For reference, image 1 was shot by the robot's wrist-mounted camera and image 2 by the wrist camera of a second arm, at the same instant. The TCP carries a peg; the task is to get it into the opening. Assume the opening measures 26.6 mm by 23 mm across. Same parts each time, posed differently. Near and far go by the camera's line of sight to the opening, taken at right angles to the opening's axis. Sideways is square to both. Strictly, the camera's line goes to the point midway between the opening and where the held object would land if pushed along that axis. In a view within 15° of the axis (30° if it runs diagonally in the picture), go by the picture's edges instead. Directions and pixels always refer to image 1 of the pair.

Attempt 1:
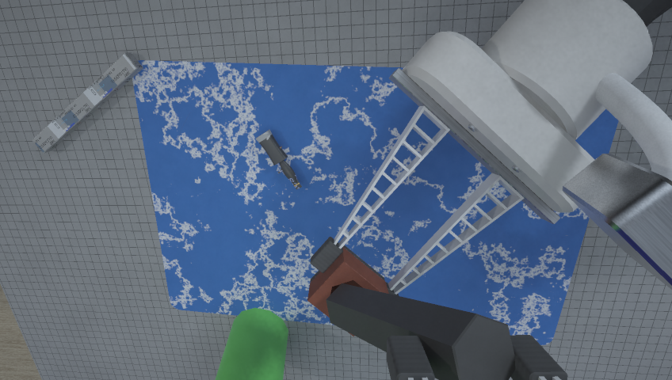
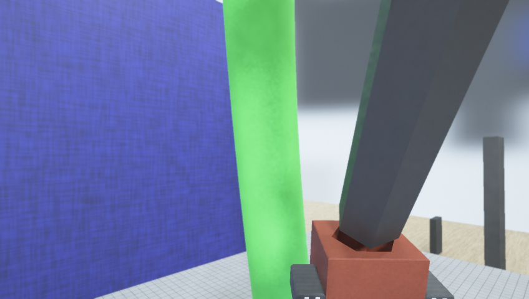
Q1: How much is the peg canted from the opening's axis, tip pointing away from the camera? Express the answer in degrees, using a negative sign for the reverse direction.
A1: +20
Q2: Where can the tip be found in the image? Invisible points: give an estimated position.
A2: (345, 305)

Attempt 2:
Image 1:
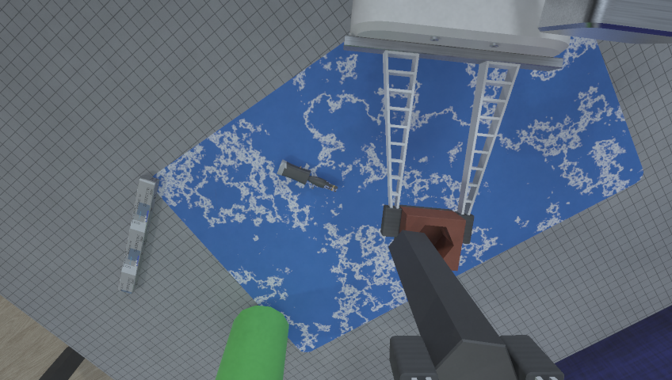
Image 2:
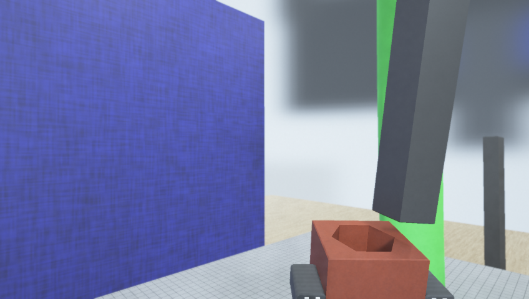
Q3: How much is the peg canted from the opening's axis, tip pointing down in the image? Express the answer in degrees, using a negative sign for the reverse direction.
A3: 0
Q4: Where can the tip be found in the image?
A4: (409, 249)

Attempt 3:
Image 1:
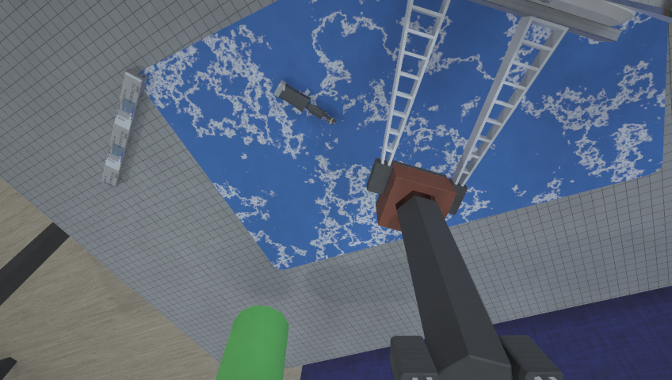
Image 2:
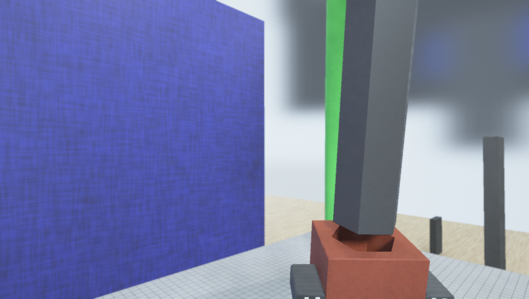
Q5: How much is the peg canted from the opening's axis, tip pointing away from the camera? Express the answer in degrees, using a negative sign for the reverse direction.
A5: 0
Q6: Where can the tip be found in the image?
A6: (418, 215)

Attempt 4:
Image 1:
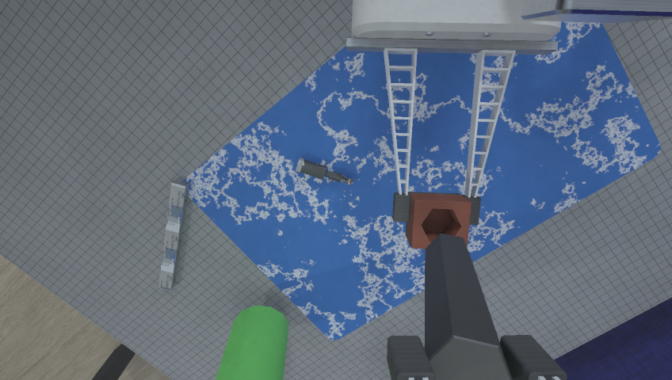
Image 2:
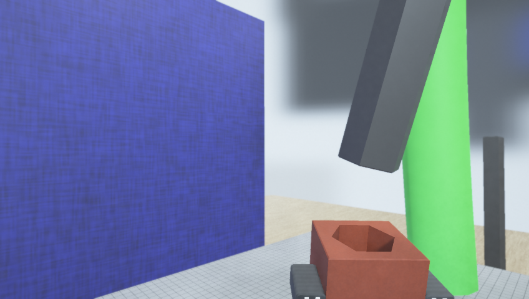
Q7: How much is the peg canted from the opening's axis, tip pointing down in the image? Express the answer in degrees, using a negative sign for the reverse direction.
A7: +1
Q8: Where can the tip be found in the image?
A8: (447, 253)

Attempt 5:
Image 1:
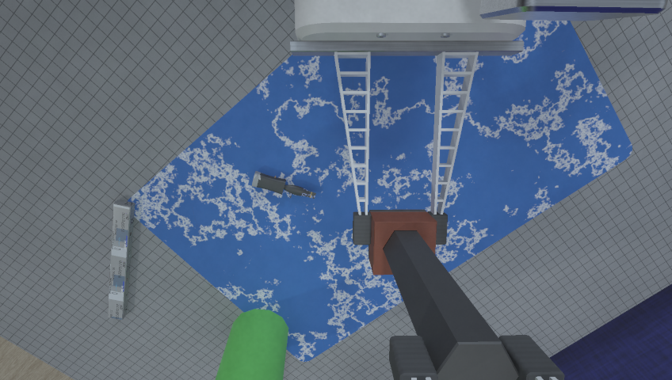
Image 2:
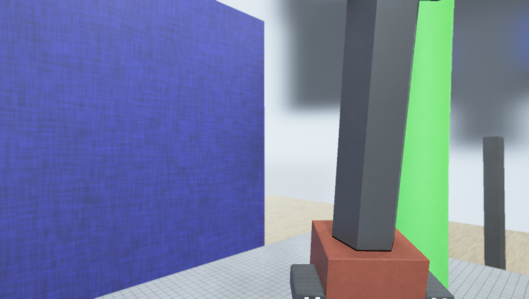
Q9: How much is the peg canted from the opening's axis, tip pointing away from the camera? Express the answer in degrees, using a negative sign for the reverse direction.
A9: 0
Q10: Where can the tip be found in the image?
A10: (404, 248)
